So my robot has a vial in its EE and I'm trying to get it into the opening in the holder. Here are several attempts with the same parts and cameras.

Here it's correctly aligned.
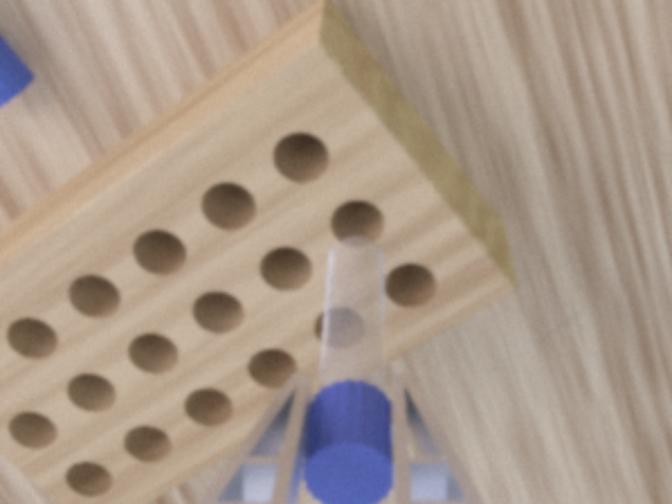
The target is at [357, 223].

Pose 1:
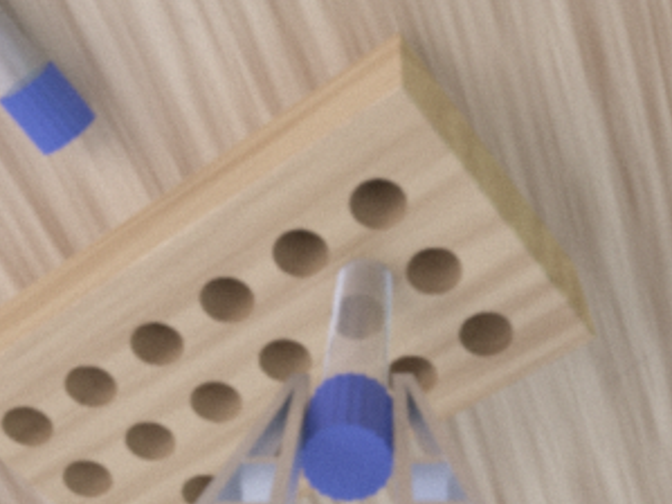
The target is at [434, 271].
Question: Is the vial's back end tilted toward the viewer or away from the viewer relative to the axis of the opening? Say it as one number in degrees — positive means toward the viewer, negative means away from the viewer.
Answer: 7

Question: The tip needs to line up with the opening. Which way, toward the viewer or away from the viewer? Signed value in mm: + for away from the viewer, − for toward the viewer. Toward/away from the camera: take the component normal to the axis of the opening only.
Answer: -0.3

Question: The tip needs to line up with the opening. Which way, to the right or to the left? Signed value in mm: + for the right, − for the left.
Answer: 12.1

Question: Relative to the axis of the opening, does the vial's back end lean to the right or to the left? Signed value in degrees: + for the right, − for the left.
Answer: -2

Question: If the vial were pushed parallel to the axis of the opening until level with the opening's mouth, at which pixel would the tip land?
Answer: [365, 275]

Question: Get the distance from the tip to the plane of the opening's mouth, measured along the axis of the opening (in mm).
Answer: 1.7 mm

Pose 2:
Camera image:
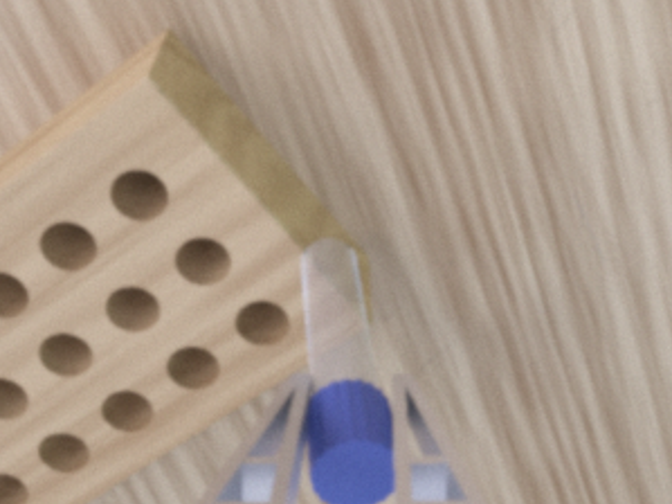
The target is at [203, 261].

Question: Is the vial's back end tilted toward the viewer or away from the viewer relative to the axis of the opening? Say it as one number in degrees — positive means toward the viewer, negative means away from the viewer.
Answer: 0

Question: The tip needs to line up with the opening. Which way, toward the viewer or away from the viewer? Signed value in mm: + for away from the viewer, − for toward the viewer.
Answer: 6.3

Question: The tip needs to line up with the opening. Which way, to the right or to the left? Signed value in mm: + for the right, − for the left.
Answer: -21.7

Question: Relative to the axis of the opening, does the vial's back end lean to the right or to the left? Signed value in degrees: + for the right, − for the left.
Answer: 4

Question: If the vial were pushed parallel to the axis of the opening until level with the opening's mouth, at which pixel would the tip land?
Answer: [328, 244]

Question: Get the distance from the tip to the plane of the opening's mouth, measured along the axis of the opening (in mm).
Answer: 5.3 mm

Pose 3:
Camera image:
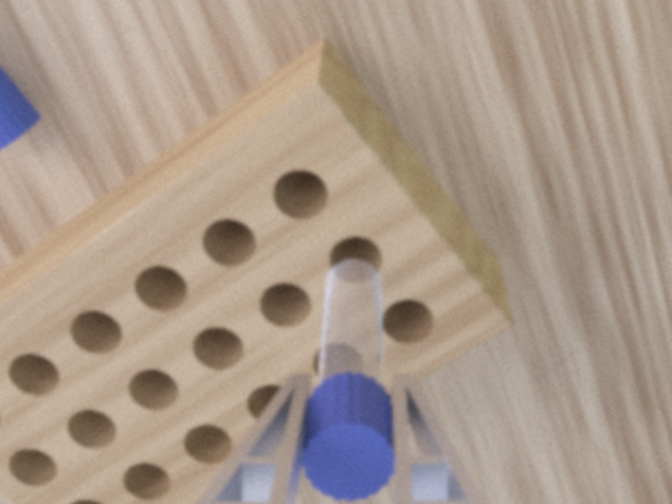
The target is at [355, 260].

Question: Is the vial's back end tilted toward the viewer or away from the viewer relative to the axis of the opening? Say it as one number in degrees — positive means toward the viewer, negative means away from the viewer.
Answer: 5

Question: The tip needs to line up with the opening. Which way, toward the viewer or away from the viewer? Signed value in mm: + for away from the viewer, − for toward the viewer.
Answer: 2.3

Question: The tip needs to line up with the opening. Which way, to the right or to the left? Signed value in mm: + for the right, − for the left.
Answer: 0.2

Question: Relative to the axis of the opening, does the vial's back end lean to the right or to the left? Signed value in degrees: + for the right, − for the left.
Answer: 0

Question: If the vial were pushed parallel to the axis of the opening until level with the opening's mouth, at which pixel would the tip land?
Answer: [355, 249]

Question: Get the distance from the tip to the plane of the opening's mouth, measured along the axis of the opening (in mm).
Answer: 11.7 mm

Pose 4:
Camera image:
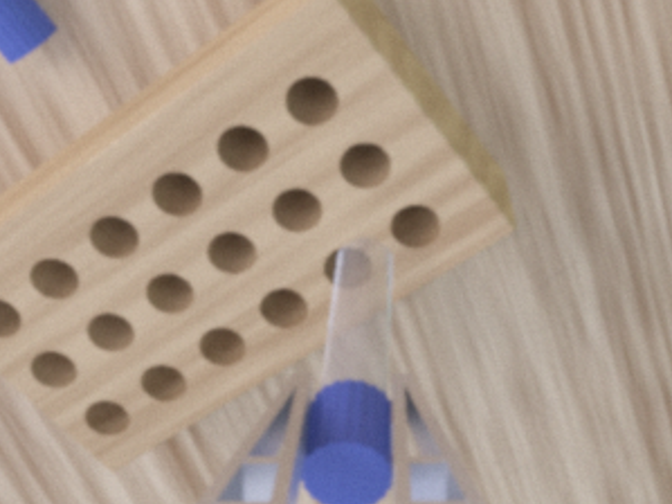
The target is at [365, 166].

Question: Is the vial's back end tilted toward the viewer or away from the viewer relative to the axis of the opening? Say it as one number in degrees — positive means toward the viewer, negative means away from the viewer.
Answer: 0

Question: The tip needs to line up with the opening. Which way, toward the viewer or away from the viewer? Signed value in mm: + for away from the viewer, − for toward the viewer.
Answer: -4.9

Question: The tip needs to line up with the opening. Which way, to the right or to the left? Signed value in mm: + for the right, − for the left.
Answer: -0.4

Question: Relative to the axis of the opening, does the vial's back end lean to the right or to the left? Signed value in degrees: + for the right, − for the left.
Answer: -2

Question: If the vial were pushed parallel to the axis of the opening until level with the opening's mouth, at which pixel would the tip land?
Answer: [366, 188]

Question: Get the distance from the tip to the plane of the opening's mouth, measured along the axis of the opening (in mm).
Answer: 25.3 mm

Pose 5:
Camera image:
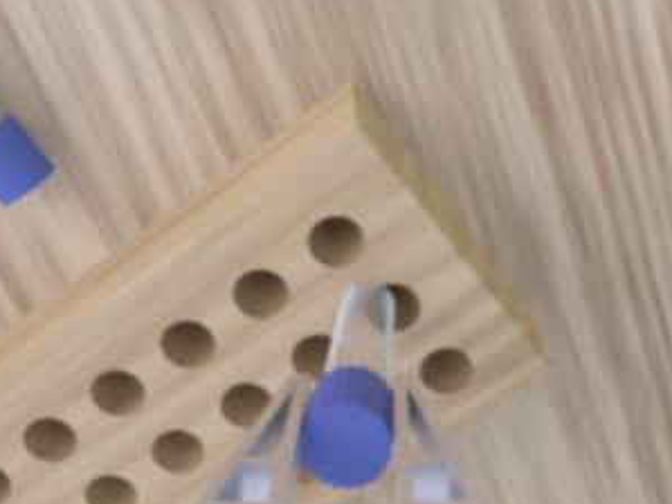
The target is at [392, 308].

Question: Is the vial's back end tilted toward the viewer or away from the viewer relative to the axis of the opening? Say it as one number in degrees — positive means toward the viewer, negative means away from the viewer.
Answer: 10

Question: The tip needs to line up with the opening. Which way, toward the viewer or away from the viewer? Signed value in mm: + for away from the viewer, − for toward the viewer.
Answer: 2.3

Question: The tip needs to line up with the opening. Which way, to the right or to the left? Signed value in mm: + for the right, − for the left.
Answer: 4.3

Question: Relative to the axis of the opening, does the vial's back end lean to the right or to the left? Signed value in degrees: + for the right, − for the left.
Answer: -5

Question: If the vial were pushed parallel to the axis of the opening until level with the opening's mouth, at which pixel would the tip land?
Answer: [367, 300]

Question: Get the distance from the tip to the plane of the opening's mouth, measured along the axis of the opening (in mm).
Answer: 2.0 mm
